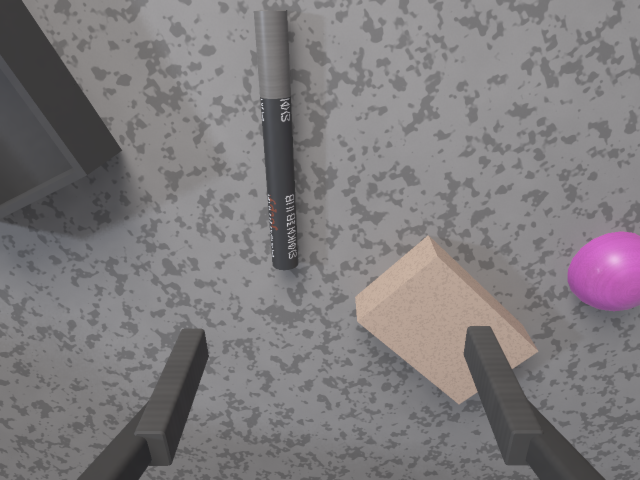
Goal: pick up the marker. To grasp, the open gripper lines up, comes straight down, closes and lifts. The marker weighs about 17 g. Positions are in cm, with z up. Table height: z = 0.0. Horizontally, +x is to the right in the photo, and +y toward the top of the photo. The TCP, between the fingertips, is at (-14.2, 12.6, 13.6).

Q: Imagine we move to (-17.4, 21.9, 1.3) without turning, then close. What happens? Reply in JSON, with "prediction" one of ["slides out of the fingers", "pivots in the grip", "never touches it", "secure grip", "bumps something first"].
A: {"prediction": "slides out of the fingers"}
